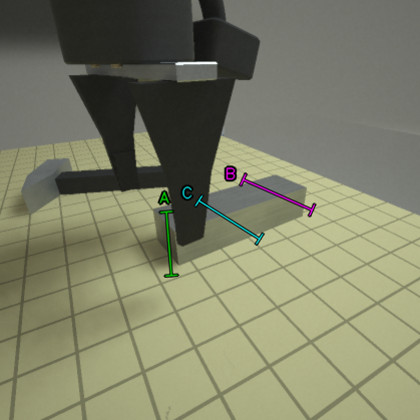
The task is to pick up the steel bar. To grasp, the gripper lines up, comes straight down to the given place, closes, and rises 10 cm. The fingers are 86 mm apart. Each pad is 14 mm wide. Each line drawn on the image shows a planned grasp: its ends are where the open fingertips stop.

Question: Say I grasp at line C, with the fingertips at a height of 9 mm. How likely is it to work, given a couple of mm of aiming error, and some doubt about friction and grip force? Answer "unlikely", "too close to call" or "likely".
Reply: likely
